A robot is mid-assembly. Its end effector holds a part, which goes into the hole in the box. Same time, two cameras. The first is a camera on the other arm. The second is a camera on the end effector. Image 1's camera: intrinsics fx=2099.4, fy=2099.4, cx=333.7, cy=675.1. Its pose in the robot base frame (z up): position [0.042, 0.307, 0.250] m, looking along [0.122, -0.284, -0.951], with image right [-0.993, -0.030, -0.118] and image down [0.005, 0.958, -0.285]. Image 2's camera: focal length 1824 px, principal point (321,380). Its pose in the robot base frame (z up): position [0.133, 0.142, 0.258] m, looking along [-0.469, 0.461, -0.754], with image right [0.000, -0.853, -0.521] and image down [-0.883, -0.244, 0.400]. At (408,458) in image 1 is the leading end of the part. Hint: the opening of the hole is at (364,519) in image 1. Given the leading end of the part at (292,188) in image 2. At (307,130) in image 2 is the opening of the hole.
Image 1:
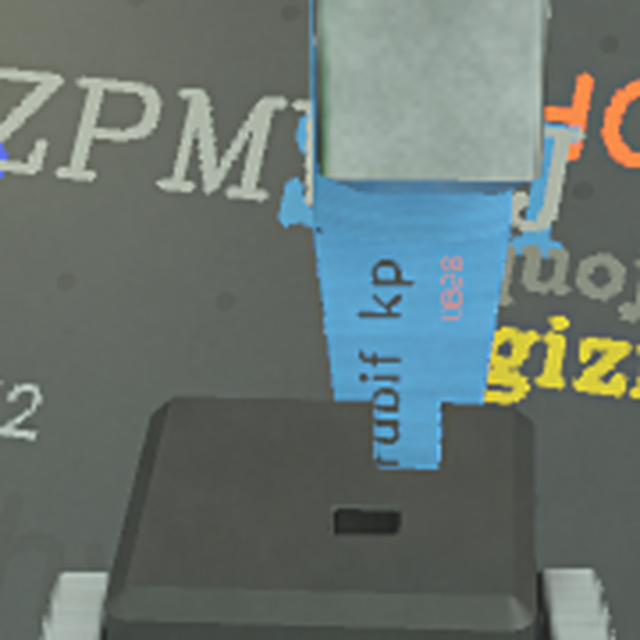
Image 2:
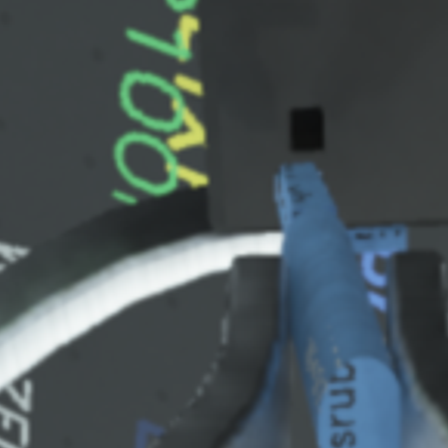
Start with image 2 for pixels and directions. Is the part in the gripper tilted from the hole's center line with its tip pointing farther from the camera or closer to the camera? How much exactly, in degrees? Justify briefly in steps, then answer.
If it were straight, the part would be seen about 26° from end-on
It's seen about 27° from end-on
Its back end leans 27 - 26 = 1° farther from the camera, so its tip points closer to the camera
Final answer: closer, 1°

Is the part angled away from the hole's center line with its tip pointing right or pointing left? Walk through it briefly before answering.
Tip at (292,188)
30 mm back along its center line: (331,320)
If it were straight, that would be at (305,320)
The difference has a component of 25.9 px right
At about 10.23 px/mm, that's 25.9 / 10.23 = 2.5 mm
Its back end leans asin(2.5 / 30) = 5° that way, so its tip points left
Final answer: left

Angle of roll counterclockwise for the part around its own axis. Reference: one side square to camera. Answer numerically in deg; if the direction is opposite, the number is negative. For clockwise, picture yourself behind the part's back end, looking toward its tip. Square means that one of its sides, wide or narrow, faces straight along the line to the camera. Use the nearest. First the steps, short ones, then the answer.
Across its tip, its midline runs from (276,189) to (307,187)
Square to the camera, that would run from (277,192) to (307,184)
So it's rolled about 13° clockwise
Final answer: -13

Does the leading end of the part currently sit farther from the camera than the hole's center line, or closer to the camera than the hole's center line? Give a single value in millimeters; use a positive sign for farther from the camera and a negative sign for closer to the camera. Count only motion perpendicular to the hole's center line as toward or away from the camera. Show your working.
Image 2: tip at (292,188), hole at (307,130)
Image 1: tip at (408,458), hole at (364,519)
Let g be the gap along the axis, d the offset away from image 2's camera, and s the offset to the right in image 2
s ≈ -2.5 mm
In image 2 it looks 6.2 mm out along the axis: 0.41 g + 0.91 d + 0.01 s = 6.2
In image 1 it looks 4.8 mm out along the axis: 0.82 g + 0.01 d + 0.57 s = 4.8
Solving: g = 7.5 mm, d = 3.4 mm
Final answer: 3.4
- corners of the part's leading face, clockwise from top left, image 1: (377,446), (441,448), (440,469), (375,467)
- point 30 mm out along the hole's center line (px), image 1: (362,179)
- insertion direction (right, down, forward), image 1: [0.02, 0.78, 0.63]
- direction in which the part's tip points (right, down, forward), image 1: [0.01, 0.83, 0.56]
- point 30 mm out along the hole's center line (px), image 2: (322,251)
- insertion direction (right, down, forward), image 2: [-0.06, -0.52, 0.85]
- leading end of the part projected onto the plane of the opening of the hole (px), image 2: (289,160)
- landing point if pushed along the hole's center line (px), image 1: (408,536)
